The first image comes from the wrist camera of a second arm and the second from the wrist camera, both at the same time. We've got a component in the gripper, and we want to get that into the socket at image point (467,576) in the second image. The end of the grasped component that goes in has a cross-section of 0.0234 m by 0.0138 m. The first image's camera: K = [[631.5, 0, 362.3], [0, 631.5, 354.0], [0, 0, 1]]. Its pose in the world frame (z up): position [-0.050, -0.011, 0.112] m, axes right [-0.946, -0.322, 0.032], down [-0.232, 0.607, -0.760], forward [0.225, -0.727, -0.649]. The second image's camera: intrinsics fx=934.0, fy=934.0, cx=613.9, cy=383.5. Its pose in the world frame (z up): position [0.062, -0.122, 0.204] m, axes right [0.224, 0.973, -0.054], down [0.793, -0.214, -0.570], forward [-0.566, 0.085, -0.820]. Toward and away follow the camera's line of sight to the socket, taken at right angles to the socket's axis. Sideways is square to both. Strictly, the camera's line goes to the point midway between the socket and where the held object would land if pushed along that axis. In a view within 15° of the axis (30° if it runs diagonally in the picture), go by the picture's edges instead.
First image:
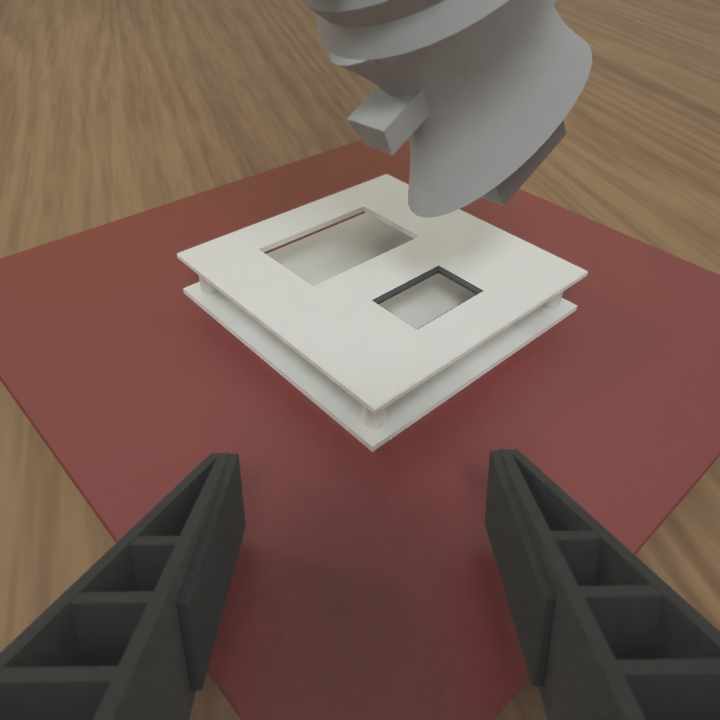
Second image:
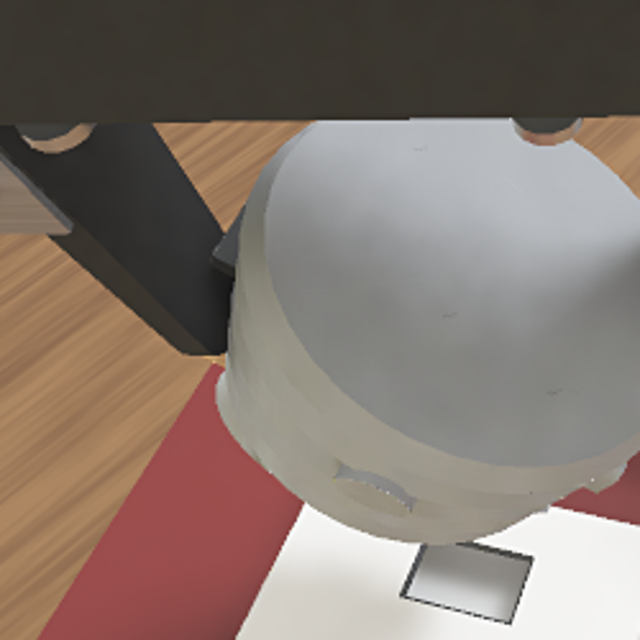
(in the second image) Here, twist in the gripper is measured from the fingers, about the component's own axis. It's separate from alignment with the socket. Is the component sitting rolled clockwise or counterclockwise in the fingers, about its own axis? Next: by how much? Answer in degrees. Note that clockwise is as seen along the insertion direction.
Clockwise, 20°
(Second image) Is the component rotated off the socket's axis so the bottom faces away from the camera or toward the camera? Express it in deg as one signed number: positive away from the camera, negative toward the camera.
+27
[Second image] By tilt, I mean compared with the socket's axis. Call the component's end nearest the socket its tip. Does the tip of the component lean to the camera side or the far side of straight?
It leans to the far side, by 27°.
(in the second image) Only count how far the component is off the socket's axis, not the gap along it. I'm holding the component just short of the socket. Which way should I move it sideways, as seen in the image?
Right.
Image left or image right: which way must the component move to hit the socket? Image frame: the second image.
Image right
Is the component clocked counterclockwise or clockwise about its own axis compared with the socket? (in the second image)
Clockwise
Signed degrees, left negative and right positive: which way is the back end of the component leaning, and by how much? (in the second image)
+16°
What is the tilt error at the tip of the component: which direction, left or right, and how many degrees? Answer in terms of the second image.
Left, 16°
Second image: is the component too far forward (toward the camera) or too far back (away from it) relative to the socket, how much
too far back, 16.9 mm
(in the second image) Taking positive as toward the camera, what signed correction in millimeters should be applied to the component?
+16.9 mm
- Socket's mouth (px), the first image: (428, 295)
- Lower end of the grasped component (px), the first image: (512, 163)
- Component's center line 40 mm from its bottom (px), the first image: (461, 8)
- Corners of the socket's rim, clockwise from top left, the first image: (376, 300), (438, 267), (479, 290), (416, 326)
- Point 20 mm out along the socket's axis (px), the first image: (436, 226)
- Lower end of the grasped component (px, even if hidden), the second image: (357, 461)
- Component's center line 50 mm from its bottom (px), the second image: (414, 382)
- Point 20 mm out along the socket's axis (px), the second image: (448, 535)
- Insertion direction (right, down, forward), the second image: [0.05, 0.57, 0.82]
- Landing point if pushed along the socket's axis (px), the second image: (398, 535)
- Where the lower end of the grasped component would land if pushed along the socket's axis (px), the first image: (489, 278)
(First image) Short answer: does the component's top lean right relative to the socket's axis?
No
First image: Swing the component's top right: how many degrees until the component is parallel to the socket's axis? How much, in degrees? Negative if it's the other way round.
+22
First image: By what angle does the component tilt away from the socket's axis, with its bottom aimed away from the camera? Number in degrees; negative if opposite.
+22
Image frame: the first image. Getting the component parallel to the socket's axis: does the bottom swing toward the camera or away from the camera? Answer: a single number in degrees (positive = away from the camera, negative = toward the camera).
-22
